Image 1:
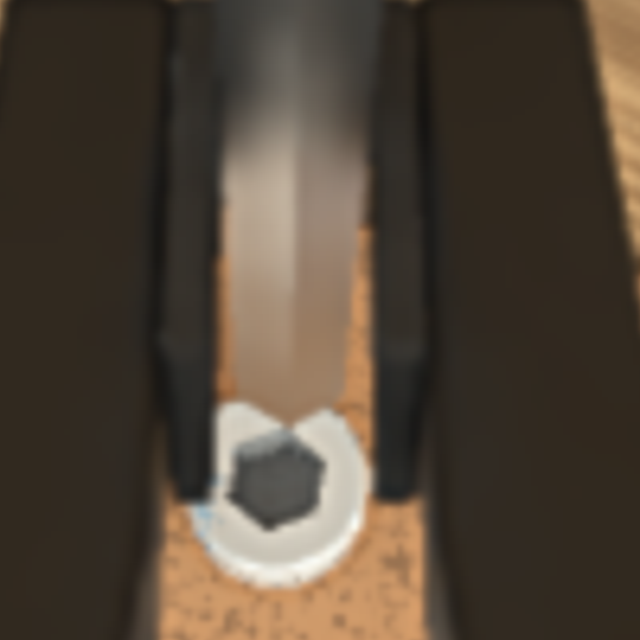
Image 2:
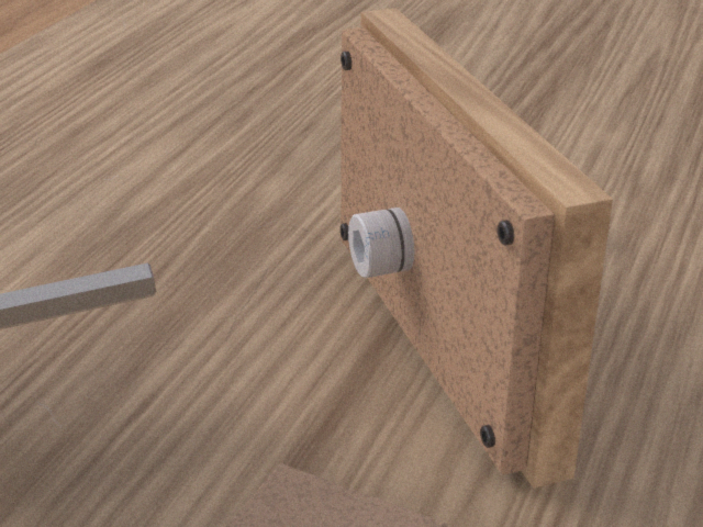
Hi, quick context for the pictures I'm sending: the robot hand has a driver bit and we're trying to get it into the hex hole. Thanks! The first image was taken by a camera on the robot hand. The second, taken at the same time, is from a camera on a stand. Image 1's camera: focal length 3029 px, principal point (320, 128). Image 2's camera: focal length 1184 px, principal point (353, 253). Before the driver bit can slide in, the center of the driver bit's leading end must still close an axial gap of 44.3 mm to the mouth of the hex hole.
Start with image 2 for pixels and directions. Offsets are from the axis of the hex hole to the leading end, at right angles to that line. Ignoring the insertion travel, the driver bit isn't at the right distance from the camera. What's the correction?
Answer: Bring it closer to the camera.

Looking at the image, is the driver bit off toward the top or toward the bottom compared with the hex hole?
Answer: It's off toward the top of the image.

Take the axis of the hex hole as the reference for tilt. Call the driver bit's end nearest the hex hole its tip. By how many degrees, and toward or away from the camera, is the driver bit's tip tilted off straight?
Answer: 1.6 degrees, toward the camera.

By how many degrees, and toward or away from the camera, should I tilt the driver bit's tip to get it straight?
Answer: 1.6 degrees, away from the camera.

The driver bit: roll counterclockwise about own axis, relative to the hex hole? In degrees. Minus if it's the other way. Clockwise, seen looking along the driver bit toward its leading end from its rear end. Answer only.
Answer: 9.5
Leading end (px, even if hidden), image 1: (289, 370)
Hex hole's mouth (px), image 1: (275, 479)
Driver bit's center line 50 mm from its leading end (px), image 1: (295, 114)
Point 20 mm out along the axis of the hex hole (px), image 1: (272, 434)
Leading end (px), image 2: (152, 279)
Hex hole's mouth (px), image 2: (358, 246)
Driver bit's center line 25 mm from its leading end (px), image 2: (28, 305)
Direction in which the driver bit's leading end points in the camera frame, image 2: [0.94, -0.21, 0.27]
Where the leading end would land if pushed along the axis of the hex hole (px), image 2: (356, 243)
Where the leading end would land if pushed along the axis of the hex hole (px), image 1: (293, 481)
